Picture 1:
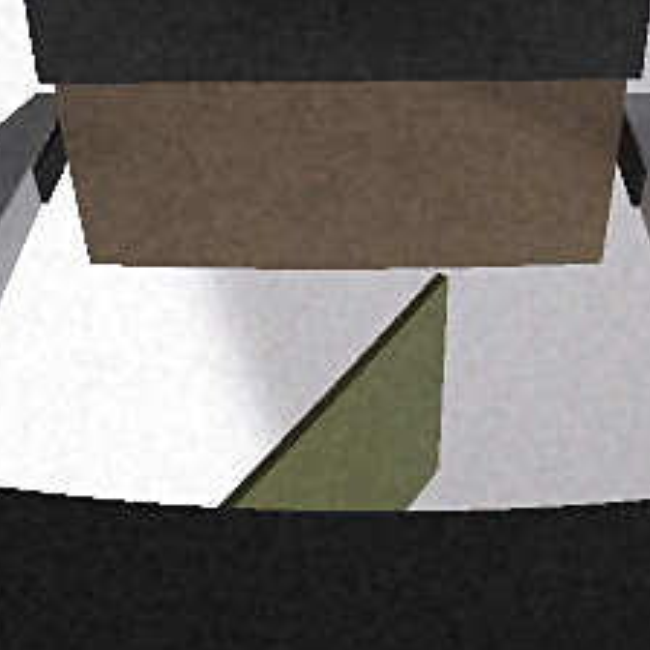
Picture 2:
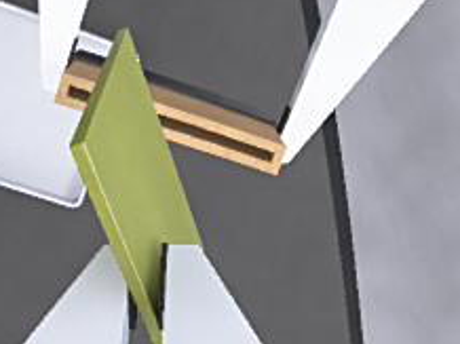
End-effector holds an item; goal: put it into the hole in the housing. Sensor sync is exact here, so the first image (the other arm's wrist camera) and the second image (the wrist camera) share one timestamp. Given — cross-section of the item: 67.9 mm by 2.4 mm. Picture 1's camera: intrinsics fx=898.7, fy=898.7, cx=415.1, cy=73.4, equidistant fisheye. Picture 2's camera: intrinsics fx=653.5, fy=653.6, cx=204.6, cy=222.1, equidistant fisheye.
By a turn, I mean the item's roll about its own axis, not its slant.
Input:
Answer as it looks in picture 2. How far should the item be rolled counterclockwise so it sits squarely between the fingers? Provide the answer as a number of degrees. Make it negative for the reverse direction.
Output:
-16.8
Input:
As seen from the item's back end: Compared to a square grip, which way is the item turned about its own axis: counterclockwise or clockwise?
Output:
counterclockwise
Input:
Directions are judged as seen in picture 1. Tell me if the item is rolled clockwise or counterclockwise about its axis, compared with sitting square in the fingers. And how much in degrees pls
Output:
16.8 degrees clockwise
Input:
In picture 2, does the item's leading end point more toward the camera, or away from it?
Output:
away
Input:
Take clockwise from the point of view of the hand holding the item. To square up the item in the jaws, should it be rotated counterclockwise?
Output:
no
